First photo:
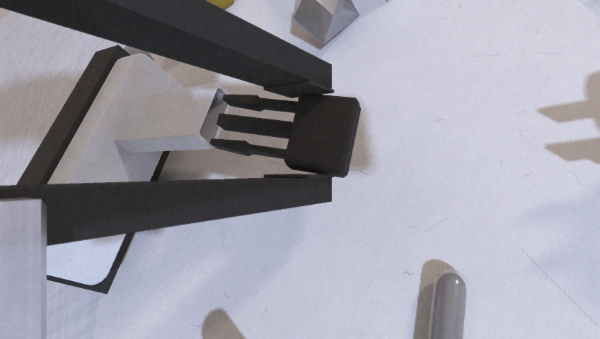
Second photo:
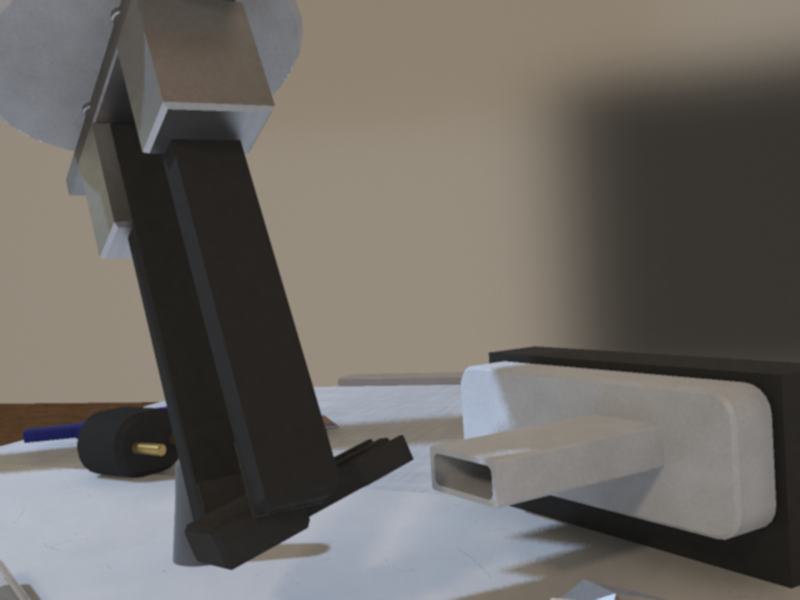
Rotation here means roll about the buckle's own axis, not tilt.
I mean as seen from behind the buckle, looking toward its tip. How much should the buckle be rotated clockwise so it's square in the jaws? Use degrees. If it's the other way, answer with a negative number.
-15
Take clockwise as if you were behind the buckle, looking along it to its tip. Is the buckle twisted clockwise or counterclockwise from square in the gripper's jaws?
clockwise
